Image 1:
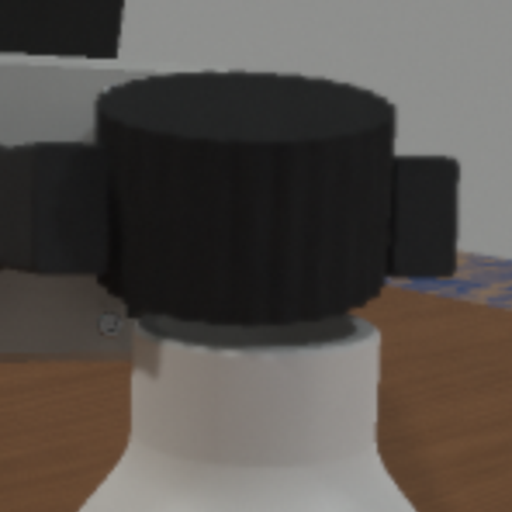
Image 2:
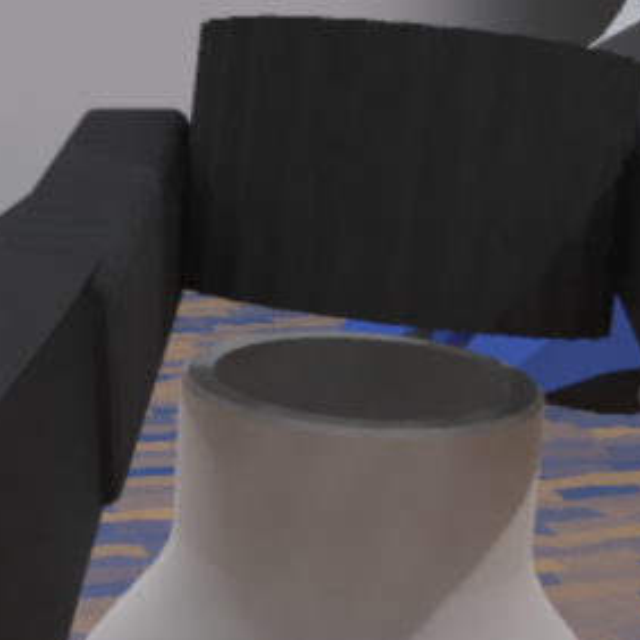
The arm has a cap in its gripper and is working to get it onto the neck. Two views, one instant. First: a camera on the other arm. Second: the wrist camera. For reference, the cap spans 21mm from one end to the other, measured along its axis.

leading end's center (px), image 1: (240,273)
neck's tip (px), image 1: (256,324)
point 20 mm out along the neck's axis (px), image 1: (261,160)
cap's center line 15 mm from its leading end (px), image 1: (244,153)
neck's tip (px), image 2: (360,375)
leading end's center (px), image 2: (387,307)
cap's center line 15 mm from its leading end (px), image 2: (409,122)
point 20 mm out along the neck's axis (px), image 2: (376,134)
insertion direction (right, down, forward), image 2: [-0.04, 0.98, 0.21]
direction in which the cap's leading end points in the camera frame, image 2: [-0.11, 0.99, 0.06]
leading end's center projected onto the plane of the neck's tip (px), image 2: (382,380)
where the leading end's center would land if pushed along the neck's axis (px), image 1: (239,322)
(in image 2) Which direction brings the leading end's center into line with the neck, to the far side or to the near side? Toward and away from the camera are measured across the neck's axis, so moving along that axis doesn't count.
far side
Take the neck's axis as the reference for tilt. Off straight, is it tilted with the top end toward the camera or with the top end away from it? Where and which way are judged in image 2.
Top away
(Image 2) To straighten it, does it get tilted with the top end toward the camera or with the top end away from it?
Top toward
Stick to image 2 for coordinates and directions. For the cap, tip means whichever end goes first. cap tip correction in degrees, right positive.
3
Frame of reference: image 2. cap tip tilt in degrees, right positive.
-3
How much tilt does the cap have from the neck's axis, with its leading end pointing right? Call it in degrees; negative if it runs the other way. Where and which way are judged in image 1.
0
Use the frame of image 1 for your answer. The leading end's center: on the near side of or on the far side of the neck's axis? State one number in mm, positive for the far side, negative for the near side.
1
